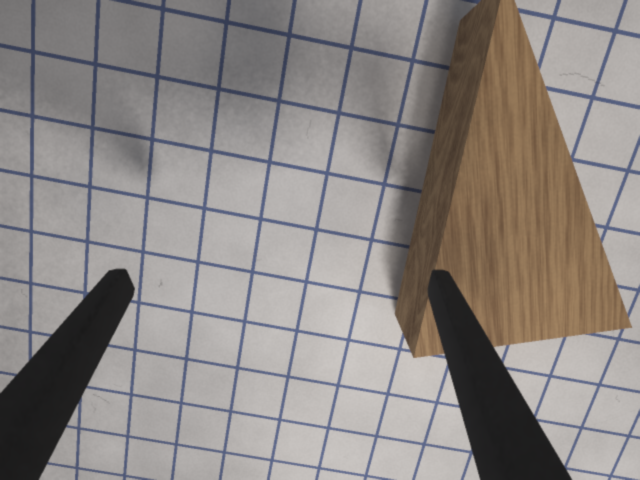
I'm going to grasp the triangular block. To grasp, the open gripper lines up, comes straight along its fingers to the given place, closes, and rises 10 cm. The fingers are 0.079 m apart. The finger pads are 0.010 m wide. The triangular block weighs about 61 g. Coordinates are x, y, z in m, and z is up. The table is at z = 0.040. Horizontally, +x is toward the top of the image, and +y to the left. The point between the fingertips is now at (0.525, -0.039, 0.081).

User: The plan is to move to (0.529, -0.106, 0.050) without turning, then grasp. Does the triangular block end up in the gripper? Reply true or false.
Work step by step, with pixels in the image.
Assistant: Open fingertips: (370, 238) and (603, 239)
Their height above the table: 0.010 m
Way in: clear.
The fingers overlap it by 0.027 m from their tips.
Width at the pads: 0.057 m
Once gripped, the pads press on it about 20° from head-on.
Weight: about 61 g
Center of mass: (492, 227)
The pads can hold that.
Answer: true

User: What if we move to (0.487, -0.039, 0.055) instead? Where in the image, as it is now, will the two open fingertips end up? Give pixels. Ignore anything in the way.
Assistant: (179, 356) and (402, 358)

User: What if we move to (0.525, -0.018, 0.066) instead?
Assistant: (85, 263) and (345, 263)
